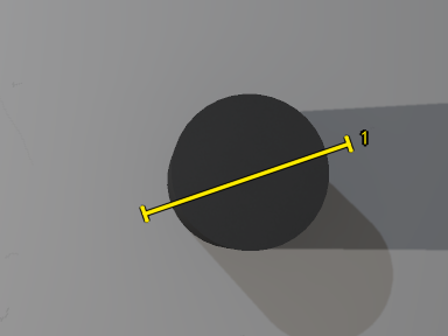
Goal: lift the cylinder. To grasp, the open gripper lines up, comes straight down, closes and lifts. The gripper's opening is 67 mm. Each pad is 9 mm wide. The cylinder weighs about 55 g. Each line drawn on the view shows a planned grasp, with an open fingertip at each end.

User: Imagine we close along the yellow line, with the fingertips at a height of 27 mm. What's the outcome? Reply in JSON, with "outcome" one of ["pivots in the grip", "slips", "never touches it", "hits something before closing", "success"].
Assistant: {"outcome": "success"}
